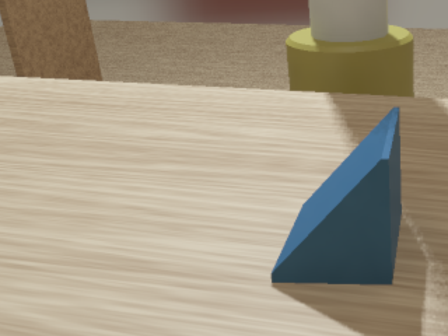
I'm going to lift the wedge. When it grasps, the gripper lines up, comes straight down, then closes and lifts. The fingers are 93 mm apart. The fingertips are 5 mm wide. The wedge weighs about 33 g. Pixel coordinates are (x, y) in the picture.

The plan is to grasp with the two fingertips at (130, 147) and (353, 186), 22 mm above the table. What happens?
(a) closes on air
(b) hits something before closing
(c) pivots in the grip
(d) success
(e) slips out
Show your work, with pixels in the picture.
Way in: a finger hits the wedge at (363, 158).
Answer: b
